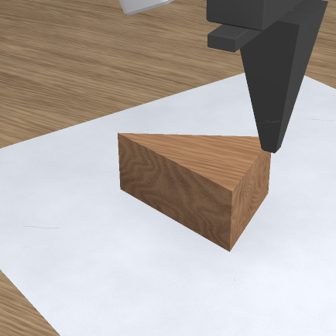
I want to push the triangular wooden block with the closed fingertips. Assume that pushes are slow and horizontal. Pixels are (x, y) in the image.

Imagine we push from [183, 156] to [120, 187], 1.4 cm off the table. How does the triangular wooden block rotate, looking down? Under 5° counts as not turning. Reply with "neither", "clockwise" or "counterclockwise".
counterclockwise
